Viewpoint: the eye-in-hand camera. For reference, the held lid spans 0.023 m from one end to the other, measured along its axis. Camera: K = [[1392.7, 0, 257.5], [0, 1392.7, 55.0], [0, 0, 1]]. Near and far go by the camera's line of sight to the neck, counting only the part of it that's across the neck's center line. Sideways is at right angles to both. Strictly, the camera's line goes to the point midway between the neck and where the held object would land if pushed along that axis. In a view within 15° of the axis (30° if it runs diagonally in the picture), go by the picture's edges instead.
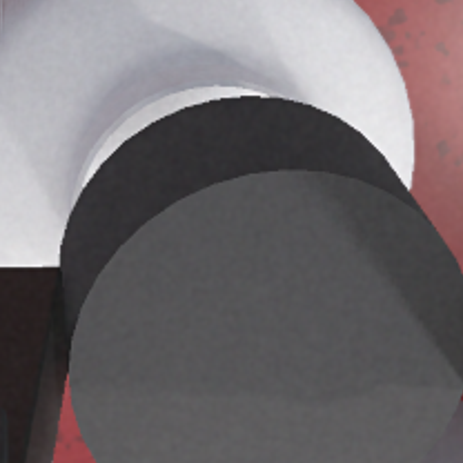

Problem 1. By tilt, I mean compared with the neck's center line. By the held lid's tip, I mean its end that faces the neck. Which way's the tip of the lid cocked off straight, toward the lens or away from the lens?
Toward

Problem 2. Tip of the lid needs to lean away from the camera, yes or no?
Yes

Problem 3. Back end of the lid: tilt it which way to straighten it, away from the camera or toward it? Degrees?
Toward the camera, 5°

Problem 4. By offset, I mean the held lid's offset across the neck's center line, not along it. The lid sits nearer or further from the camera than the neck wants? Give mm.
Nearer, 2.0 mm.

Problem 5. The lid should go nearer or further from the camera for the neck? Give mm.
Further, 2.0 mm.
